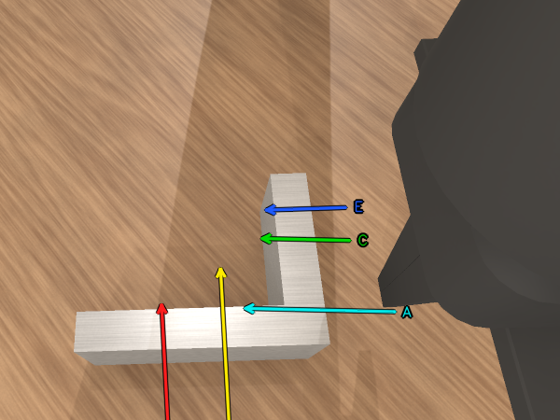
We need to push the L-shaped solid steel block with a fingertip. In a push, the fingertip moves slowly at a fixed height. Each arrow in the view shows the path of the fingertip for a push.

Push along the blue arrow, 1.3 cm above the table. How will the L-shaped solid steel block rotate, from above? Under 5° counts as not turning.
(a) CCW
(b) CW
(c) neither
a
